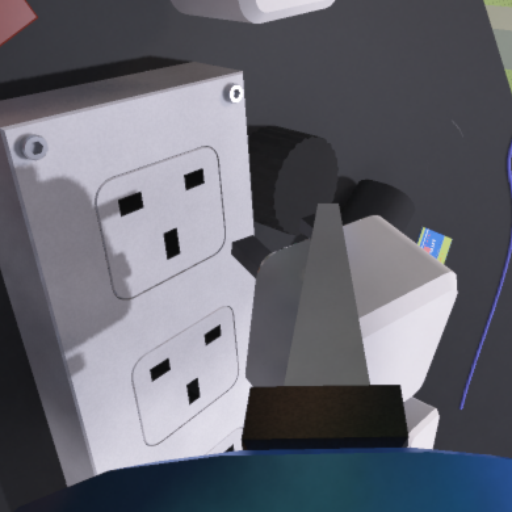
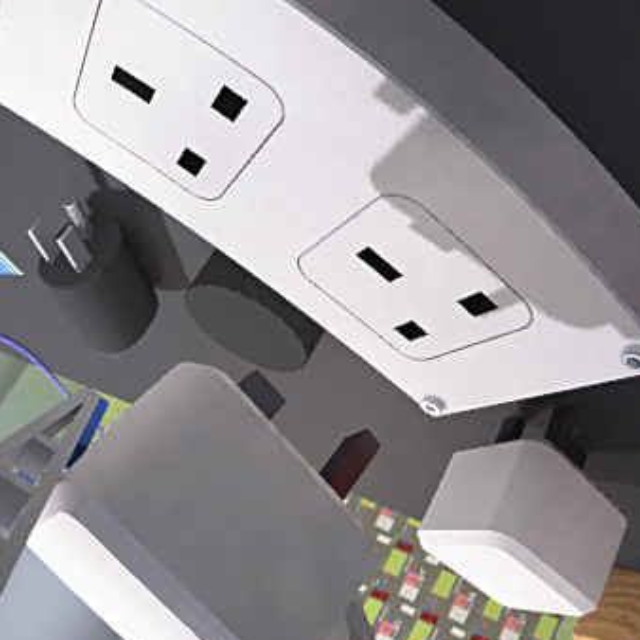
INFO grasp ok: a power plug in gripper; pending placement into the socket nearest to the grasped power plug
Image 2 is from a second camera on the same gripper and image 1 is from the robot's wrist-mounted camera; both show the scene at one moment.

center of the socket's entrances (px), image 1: (168, 221)
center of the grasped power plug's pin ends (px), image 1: (272, 258)
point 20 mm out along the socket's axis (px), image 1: (216, 240)
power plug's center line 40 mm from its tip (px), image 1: (370, 351)
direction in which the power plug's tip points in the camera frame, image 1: [-0.66, -0.54, 0.52]
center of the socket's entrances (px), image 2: (407, 288)
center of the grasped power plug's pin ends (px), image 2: (294, 417)
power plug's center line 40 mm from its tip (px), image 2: (158, 578)
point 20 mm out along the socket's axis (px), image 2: (366, 369)
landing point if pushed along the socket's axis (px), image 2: (367, 284)
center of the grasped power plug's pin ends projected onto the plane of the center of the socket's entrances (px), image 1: (192, 226)
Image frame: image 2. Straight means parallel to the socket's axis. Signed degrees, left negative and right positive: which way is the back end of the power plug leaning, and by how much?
-8°
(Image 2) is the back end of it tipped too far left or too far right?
left
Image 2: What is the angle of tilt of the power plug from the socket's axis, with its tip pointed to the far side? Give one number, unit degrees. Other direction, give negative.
15
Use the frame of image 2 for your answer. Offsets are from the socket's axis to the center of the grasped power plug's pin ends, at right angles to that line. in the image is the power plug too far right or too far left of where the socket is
too far left
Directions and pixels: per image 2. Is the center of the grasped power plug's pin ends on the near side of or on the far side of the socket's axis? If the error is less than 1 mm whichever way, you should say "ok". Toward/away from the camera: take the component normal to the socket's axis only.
far side
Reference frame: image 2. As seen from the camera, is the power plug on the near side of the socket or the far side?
far
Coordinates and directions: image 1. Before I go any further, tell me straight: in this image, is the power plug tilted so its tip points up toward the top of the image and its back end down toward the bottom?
Yes
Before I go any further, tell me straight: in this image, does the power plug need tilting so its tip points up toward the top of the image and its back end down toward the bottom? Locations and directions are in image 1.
No
